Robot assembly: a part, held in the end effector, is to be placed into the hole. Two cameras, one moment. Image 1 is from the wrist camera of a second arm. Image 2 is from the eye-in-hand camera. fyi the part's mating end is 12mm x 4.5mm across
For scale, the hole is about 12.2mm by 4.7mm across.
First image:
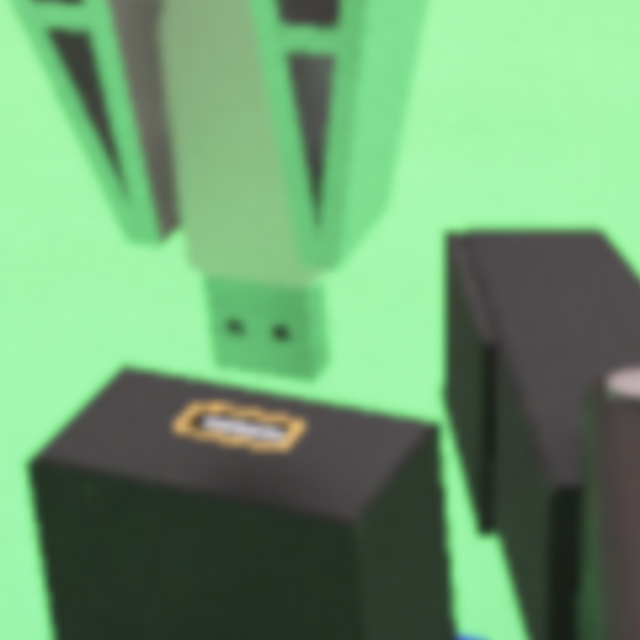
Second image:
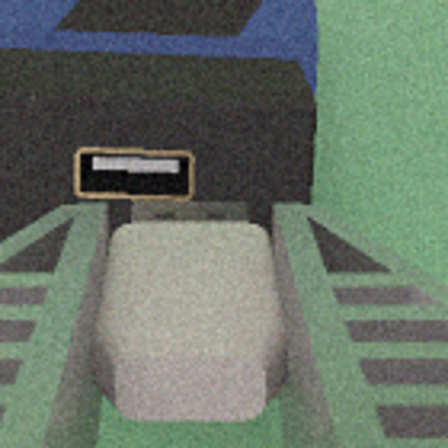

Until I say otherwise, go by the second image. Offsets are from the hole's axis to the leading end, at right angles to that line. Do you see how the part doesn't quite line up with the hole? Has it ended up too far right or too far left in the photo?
It's ended up too far right.

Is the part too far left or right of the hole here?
right

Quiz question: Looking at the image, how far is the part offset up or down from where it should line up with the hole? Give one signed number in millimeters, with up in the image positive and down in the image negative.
-2.6 mm
